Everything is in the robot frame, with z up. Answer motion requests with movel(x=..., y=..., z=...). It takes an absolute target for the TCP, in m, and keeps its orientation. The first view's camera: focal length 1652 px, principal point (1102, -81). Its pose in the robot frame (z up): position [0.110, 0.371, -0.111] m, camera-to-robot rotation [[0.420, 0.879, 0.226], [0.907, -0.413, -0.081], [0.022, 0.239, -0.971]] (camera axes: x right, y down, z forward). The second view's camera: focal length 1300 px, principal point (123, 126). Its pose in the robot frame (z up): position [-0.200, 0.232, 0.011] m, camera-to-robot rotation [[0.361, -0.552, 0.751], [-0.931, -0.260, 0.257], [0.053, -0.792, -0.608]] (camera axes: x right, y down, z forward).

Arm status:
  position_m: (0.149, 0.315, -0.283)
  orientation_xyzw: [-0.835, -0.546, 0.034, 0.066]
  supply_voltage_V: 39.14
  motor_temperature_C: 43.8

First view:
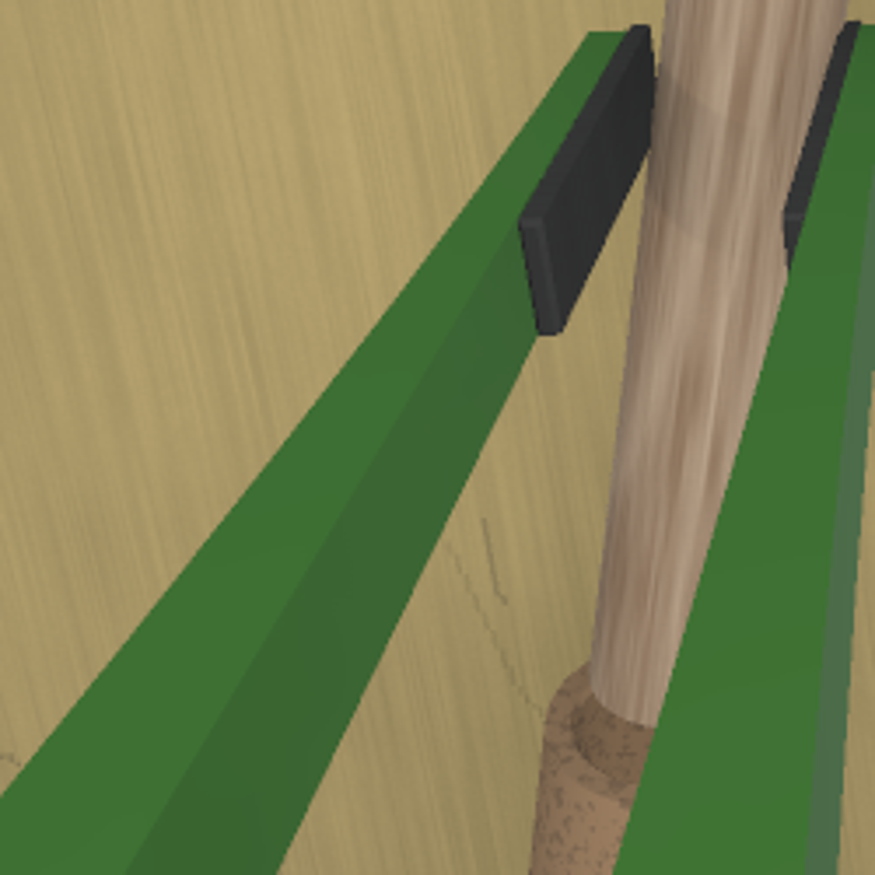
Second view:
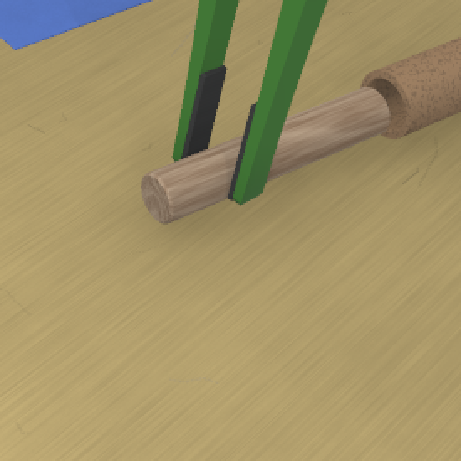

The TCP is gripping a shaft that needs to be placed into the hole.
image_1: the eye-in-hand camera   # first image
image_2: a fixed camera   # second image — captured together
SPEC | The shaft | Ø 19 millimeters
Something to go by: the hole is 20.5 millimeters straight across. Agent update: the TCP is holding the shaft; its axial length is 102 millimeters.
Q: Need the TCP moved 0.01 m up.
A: movel(x=0.149, y=0.315, z=-0.273)
